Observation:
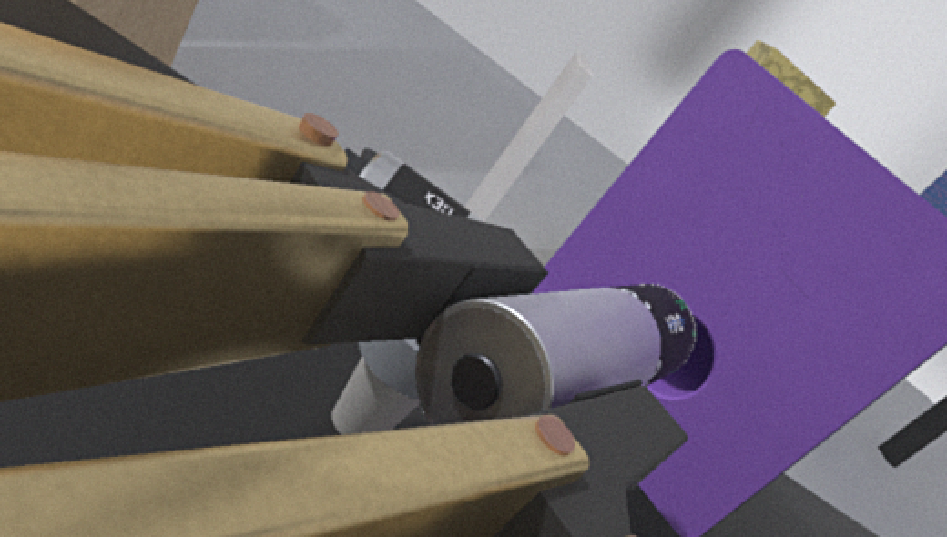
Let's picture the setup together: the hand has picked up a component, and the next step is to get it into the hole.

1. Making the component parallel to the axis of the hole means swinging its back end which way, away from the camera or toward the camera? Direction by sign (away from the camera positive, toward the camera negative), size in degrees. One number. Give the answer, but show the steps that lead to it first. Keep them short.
If it were straight, the component would be seen about 24° from end-on
It's seen about 19° from end-on
Its back end leans 24 - 19 = 5° toward the camera, so its tip points away from the camera
=> +5

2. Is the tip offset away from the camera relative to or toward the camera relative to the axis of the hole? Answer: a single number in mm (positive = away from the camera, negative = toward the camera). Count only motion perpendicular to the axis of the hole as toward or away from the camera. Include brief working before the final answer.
Tip at (648, 331), hole at (671, 354)
Gap along the axis ≈ 34.0 mm
Pushed straight in, it lands at (700, 326)
Its miss has a component of 33.3 px toward the camera
Scale that way ≈ 3.6 px/mm
Offset = 33.3 / 3.6 = 9.2 mm
=> -9.2

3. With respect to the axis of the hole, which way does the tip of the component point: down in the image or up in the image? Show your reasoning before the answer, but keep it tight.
Tip at (648, 331)
50 mm back along its center line: (547, 360)
If it were straight, that would be at (519, 342)
The difference has a component of 22.1 px down in the image
At about 6.38 px/mm, that's 22.1 / 6.38 = 3.5 mm
Its back end leans asin(3.5 / 50) = 4° that way, so its tip points up in the image
=> up
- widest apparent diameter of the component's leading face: 95 px
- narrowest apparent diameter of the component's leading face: 91 px
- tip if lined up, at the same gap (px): (614, 364)
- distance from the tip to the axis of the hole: 11.2 mm
